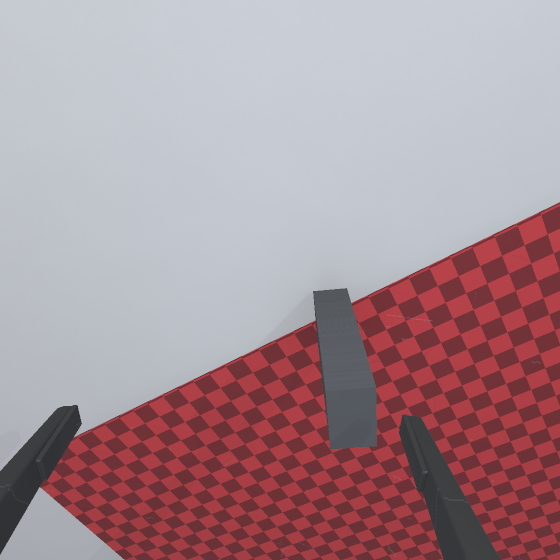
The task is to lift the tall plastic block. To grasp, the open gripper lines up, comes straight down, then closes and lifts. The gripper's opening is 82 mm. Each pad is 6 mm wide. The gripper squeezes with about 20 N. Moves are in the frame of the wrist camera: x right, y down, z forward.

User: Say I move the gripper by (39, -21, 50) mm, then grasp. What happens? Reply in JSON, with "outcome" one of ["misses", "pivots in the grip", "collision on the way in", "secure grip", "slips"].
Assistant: {"outcome": "secure grip"}
